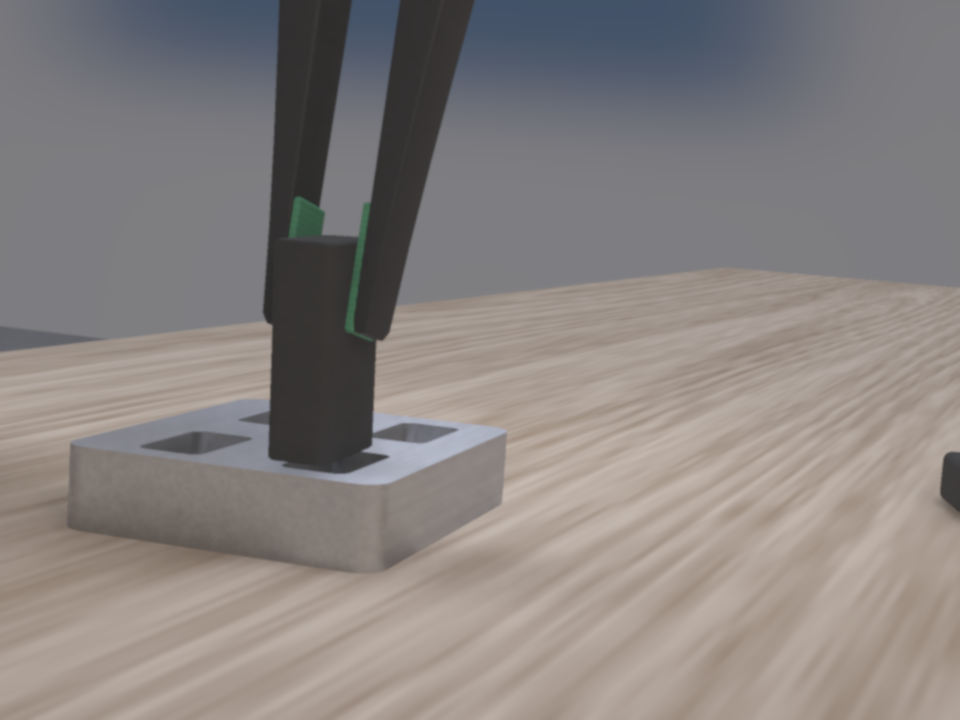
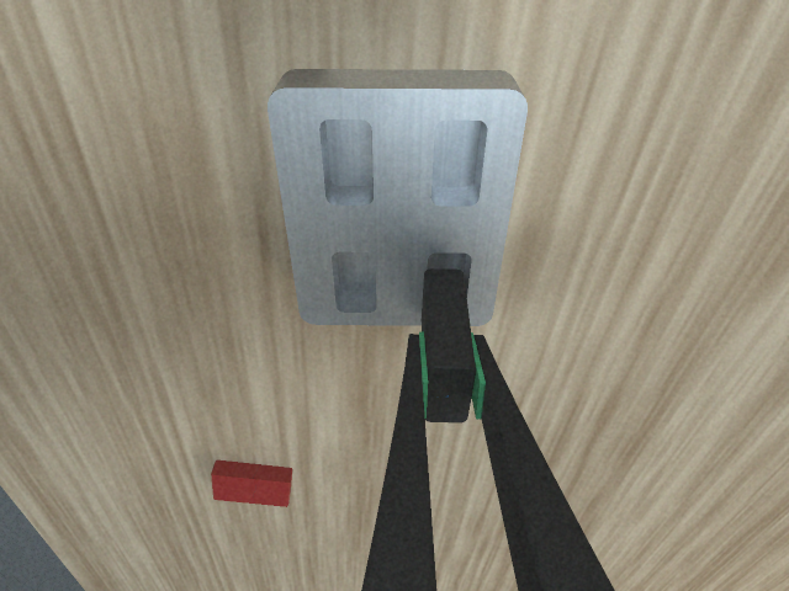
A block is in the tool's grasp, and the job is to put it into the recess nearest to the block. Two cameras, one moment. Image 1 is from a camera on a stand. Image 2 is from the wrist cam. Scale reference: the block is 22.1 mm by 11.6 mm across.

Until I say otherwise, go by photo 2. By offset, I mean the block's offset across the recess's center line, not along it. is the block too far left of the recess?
yes

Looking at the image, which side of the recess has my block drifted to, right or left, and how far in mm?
Left, 2 mm

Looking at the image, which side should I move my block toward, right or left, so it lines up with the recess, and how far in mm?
Right, 2 mm

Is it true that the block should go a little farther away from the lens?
No

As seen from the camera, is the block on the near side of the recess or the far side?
far
